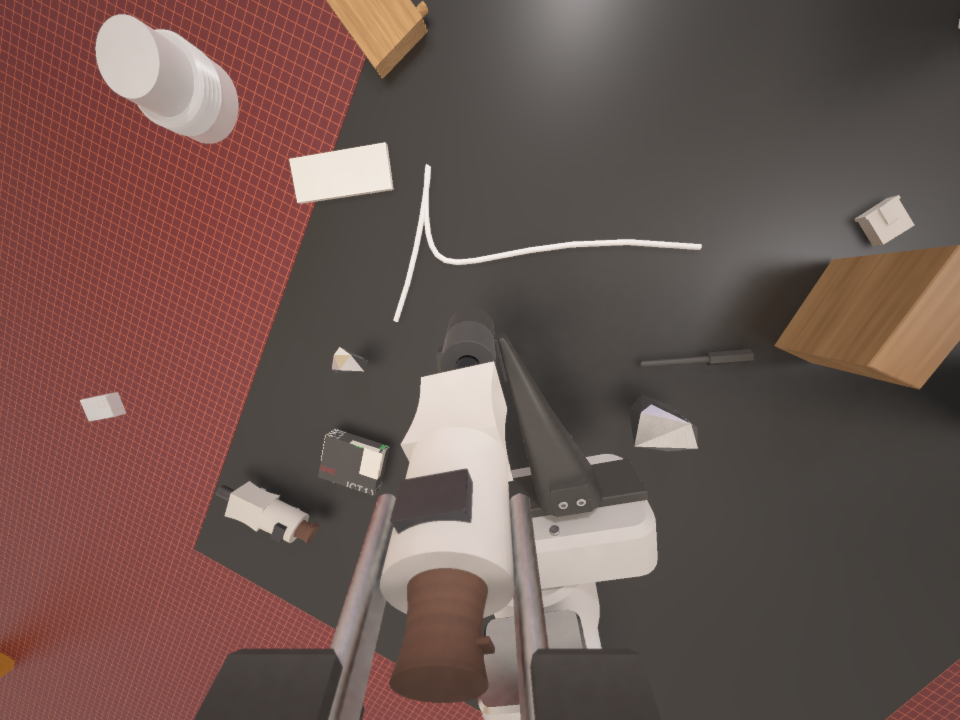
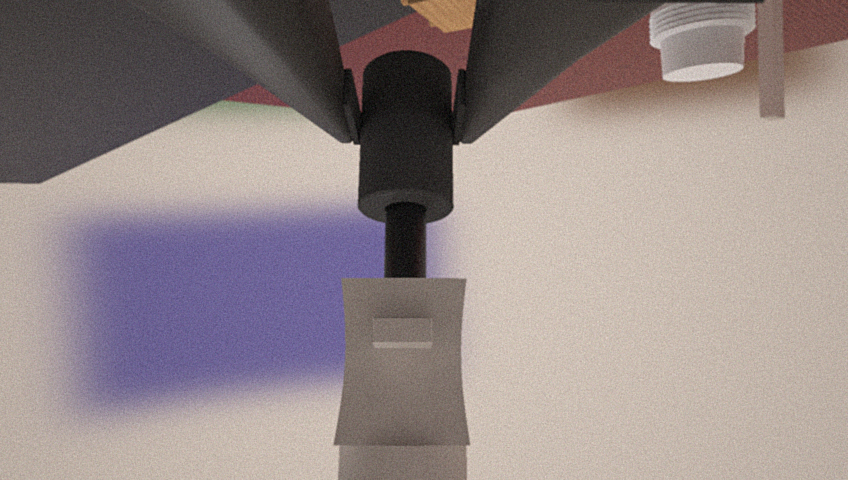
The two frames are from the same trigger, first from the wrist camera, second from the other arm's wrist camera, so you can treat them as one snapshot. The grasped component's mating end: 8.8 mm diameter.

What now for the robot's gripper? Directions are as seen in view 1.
It's lined up and straight, so guide it straight in.
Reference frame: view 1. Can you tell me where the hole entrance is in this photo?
(467, 365)
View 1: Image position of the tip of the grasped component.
(467, 367)
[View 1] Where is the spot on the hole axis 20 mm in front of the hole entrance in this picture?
(465, 398)
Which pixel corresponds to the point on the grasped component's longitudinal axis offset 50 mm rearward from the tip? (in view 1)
(457, 475)
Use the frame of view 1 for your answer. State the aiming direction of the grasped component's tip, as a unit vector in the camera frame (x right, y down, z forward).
[0.00, -0.51, 0.86]
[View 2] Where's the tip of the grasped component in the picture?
(405, 214)
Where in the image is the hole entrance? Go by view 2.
(405, 209)
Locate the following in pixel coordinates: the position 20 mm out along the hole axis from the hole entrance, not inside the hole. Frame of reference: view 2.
(404, 301)
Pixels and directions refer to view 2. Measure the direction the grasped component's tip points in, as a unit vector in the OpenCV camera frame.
[0.00, -0.95, 0.31]
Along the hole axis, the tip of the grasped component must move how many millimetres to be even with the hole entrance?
1.1 mm
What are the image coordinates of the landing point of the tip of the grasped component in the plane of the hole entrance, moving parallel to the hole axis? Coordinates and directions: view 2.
(405, 209)
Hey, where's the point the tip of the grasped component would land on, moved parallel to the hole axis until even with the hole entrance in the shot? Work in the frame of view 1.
(467, 365)
